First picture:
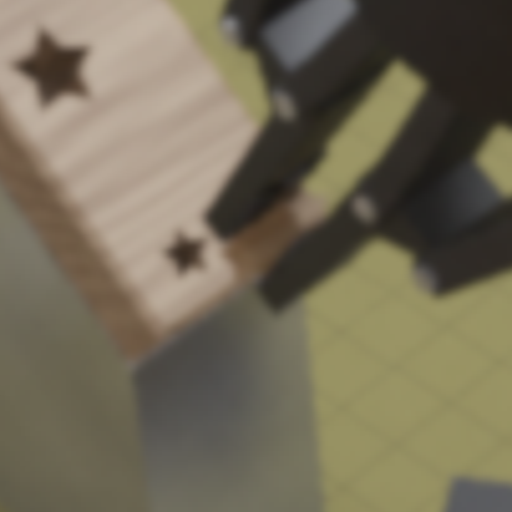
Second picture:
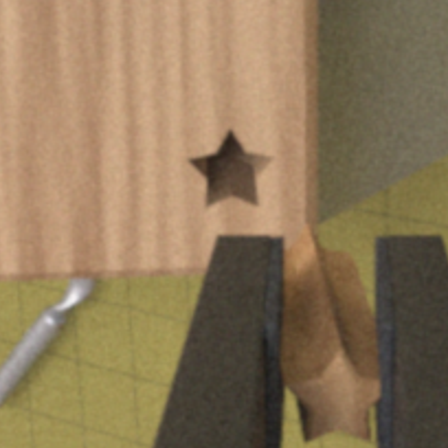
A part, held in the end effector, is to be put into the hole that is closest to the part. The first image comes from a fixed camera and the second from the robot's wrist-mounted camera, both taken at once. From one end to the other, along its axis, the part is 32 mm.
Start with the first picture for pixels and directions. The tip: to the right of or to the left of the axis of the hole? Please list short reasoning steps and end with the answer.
Tip at [242, 257], hole at [186, 253]
Gap along the axis ≈ 23.7 mm
Pushed straight in, it lands at [197, 293]
Its miss has a component of 11.5 px to the right
Scale that way ≈ 5.06 px/mm
Offset = 11.5 / 5.06 = 2.3 mm
Final answer: Right

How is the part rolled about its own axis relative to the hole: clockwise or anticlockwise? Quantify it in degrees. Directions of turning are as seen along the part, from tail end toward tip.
Clockwise, 2°

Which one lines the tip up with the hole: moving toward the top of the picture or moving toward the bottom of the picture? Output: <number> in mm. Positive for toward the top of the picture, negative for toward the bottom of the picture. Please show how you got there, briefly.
Tip at [242, 257], hole at [186, 253]
Gap along the axis ≈ 23.7 mm
Pushed straight in, it lands at [197, 293]
Its miss has a component of 38.3 px toward the bottom of the picture
Scale that way ≈ 5.11 px/mm
Offset = 38.3 / 5.11 = 7.5 mm
Final answer: 7.5

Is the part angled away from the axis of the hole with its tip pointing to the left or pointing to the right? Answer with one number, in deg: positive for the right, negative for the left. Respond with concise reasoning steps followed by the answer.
Tip at [242, 257]
30 mm back along its center line: [305, 211]
If it were straight, that would be at [302, 208]
The difference has a component of 2.1 px to the right
At about 5.4 px/mm, that's 2.1 / 5.4 = 0.4 mm
Its tail end leans asin(0.4 / 30) = 1° that way, so its tip points to the left
Final answer: -1
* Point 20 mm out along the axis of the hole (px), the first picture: [223, 222]
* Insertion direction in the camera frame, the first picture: [-0.35, 0.34, 0.87]
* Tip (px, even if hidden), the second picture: [305, 266]
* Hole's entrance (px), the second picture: [231, 172]
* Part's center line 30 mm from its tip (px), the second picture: [337, 392]
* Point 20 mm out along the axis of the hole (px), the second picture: [236, 231]
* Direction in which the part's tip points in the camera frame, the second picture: [-0.11, -0.32, 0.94]
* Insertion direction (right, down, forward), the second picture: [-0.09, -0.32, 0.94]
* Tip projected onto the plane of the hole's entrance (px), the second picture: [291, 192]
